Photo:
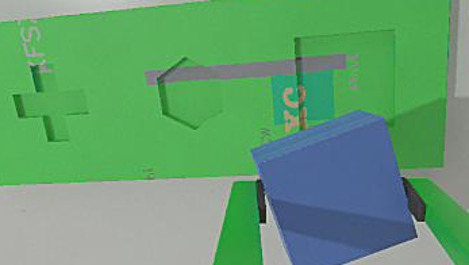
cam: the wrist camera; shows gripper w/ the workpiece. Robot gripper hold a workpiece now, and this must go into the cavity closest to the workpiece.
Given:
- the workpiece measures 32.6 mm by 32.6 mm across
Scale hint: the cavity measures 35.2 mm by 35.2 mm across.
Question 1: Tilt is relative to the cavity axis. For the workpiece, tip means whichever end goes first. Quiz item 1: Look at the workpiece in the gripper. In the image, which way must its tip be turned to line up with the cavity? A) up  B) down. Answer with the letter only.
A
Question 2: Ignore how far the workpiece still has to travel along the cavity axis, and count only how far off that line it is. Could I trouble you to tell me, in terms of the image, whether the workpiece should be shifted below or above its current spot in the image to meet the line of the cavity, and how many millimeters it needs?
Above, 18.9 mm
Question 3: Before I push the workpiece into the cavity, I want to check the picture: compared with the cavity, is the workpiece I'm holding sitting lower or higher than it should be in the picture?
lower
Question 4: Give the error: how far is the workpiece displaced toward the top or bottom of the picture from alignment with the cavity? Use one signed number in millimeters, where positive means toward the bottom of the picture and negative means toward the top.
+18.9 mm
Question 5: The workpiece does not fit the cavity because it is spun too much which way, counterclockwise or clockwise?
counterclockwise
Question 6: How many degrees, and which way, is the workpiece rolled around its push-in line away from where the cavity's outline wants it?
14° counterclockwise.
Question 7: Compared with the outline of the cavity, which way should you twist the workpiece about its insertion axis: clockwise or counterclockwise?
Twist it clockwise.
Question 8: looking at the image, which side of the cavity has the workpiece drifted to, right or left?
left
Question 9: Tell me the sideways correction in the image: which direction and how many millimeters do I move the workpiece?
Right, 6.1 mm
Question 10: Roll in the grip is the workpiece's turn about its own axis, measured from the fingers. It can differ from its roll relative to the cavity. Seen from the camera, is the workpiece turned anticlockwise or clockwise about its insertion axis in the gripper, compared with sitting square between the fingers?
Anticlockwise
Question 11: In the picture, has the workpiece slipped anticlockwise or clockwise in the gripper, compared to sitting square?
anticlockwise
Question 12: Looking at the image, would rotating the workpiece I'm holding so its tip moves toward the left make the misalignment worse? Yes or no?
Yes
